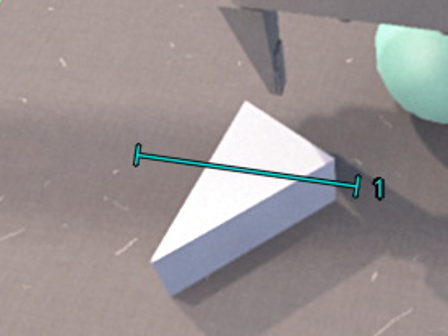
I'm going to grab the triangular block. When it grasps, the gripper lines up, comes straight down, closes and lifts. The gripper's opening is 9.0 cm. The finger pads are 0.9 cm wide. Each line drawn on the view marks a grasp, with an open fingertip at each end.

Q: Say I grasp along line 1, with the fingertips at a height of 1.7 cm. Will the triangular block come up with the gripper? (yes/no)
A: yes
